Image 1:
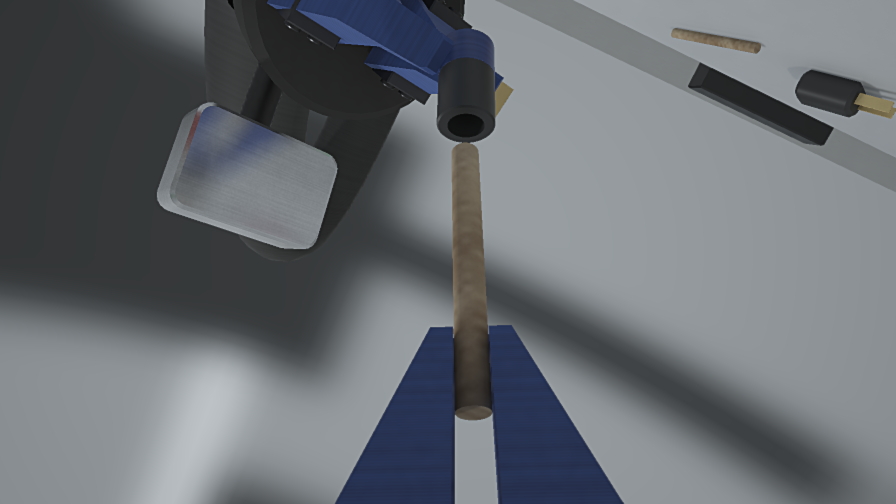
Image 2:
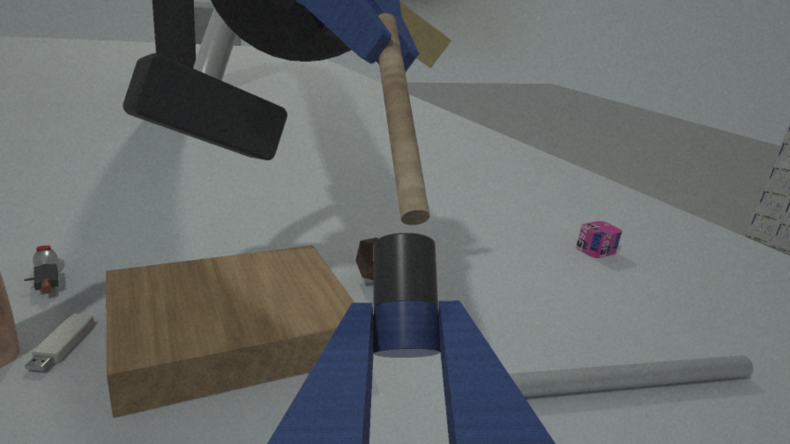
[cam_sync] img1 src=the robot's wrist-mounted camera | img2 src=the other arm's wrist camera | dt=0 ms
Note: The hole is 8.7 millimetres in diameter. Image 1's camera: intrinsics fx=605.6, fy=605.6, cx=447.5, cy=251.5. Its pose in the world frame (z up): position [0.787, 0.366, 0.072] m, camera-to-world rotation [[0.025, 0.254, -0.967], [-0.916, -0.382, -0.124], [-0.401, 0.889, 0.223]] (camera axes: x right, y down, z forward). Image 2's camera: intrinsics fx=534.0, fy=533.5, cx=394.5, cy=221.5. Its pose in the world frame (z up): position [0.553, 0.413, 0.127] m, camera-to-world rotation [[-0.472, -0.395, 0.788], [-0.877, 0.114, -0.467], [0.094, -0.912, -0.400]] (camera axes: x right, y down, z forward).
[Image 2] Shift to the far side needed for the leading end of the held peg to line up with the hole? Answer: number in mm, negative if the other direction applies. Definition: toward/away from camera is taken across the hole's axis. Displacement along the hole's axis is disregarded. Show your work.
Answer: Image 2: tip at (415, 217), hole at (404, 243)
Image 1: tip at (465, 152), hole at (466, 125)
Let g be the gap along the axis, d the offset away from image 2's camera, and s the offset to the right in image 2
s ≈ 2.7 mm
In image 2 it looks 5.5 mm out along the axis: 0.94 g - 0.33 d = 5.5
In image 1 it looks -0.2 mm across the axis (right is positive): 0.7 d + 0.72 s = -0.2
Solving: g = 4.8 mm, d = -3.1 mm
=> 3.1
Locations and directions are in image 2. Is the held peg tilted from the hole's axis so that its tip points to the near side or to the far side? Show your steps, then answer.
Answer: Tip at (415, 217)
50 mm back along its center line: (390, 58)
If it were straight, that would be at (409, 35)
The difference has a component of 19.6 px to the far side
At about 2.58 px/mm, that's 19.6 / 2.58 = 7.6 mm
Its back end leans asin(7.6 / 50) = 9° that way, so its tip points to the near side
=> Near side
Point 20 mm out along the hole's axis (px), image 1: (465, 199)
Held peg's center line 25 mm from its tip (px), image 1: (467, 235)
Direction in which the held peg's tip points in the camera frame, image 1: [-0.01, -0.79, 0.61]
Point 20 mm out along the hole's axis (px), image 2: (402, 162)
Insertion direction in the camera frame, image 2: [0.02, 0.93, -0.37]
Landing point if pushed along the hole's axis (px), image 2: (416, 238)
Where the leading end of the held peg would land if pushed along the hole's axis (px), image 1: (465, 136)
